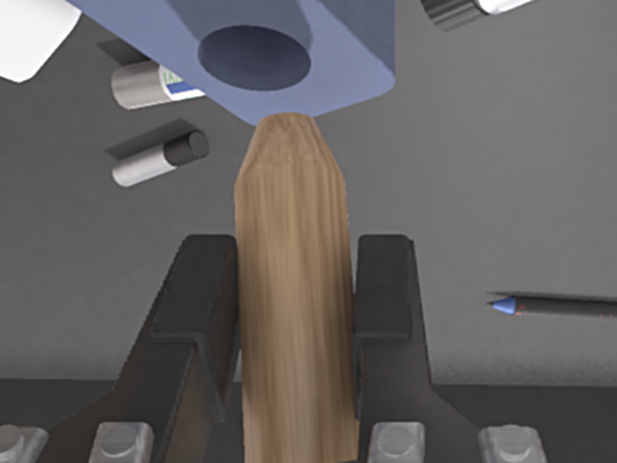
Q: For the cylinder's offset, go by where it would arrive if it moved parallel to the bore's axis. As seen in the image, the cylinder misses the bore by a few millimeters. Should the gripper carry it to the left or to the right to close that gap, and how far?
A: To the left, 7.1 mm
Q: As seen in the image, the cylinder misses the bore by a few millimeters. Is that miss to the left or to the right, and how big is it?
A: To the right, 7.1 mm
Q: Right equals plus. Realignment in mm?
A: -7.1 mm
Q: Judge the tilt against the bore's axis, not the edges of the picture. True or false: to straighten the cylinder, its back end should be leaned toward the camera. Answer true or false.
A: true
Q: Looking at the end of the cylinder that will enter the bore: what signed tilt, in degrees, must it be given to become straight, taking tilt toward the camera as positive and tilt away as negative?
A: -8°
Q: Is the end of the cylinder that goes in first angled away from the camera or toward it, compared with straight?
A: toward
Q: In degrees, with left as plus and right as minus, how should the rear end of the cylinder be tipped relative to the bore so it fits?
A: +7°
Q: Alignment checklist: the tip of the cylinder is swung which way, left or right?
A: left
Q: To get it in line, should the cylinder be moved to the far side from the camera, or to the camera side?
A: To the camera side, 8.3 mm.
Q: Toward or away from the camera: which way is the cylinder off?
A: Away from the camera
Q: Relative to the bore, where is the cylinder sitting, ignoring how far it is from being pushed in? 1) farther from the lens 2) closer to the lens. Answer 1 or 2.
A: 1
